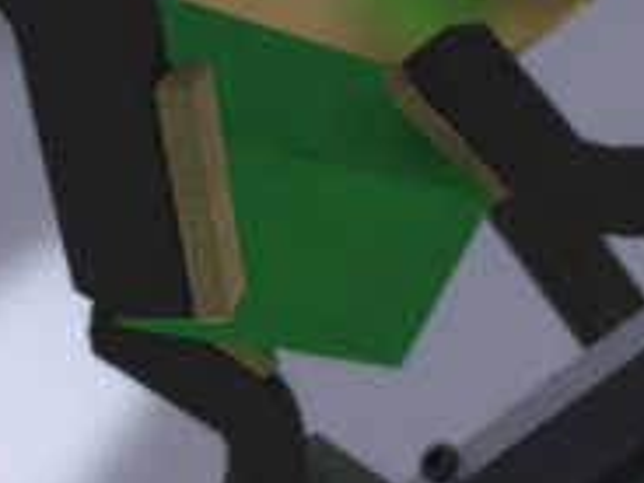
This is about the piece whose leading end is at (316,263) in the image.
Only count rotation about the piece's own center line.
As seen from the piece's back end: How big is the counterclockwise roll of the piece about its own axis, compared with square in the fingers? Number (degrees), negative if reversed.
-25
